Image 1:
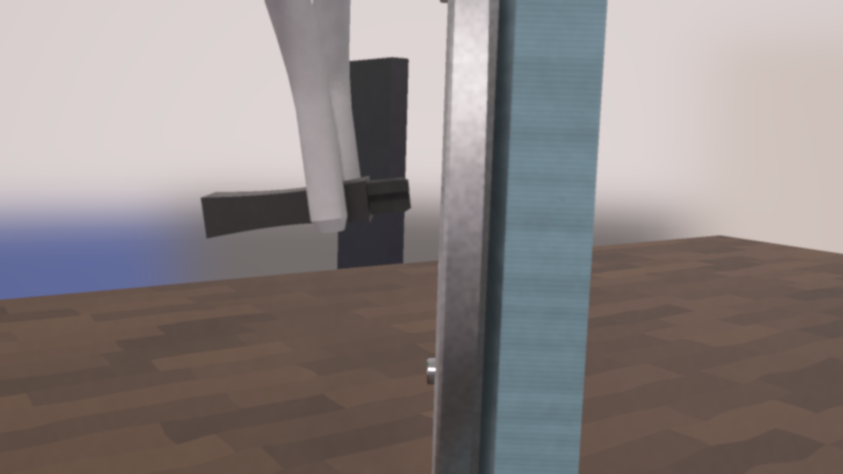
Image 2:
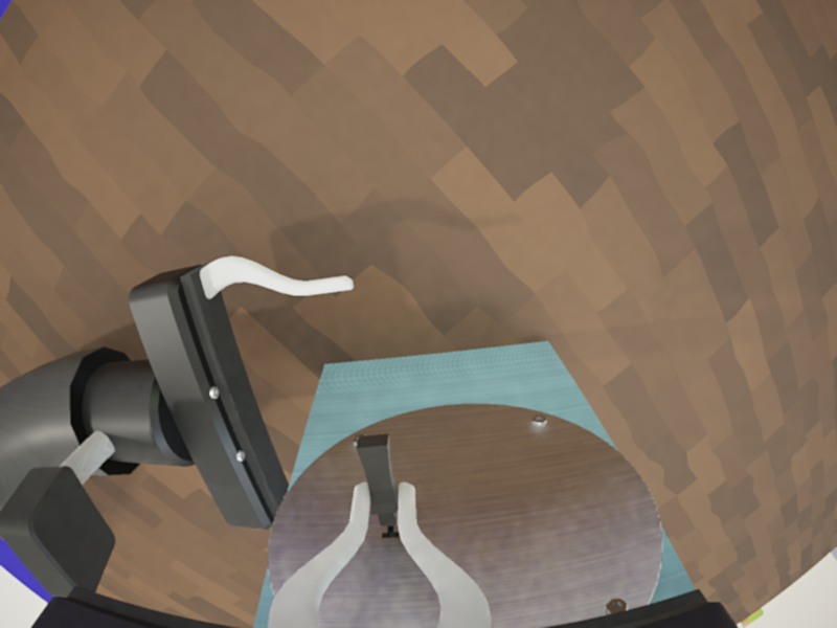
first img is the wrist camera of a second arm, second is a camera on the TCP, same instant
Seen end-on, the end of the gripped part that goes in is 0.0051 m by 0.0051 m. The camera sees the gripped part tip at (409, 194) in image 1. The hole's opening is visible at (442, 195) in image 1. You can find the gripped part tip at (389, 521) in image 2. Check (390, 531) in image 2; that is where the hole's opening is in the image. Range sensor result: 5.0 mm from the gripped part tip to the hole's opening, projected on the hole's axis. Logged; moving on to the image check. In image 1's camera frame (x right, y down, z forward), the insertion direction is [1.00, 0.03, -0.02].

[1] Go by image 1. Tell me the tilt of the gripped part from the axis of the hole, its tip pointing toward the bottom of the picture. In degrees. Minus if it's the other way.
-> -8
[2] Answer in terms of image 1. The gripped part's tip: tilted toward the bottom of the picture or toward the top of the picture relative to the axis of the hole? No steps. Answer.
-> Up
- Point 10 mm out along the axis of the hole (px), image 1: (377, 193)
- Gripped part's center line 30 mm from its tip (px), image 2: (373, 442)
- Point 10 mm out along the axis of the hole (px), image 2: (386, 511)
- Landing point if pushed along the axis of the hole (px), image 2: (391, 531)
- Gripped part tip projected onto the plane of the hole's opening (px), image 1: (442, 195)
